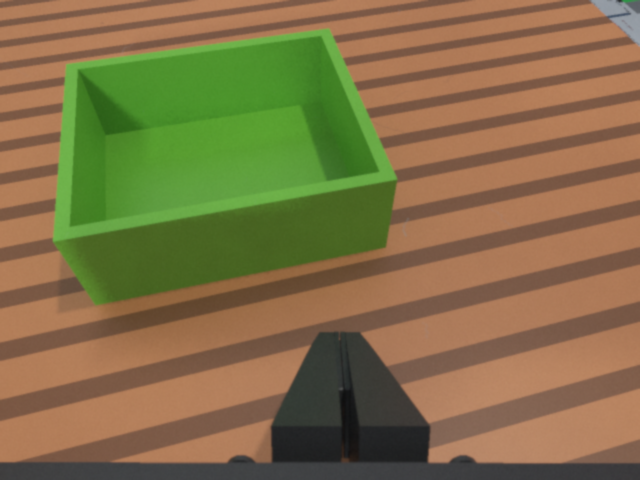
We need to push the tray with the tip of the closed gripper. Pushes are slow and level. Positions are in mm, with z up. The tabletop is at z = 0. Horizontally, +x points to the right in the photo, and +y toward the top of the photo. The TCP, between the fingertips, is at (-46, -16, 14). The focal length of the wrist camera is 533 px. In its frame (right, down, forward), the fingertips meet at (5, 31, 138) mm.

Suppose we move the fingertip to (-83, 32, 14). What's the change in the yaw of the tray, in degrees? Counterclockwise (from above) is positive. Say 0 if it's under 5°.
-10

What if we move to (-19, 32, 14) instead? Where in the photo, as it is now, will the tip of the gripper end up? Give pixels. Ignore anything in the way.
(422, 217)
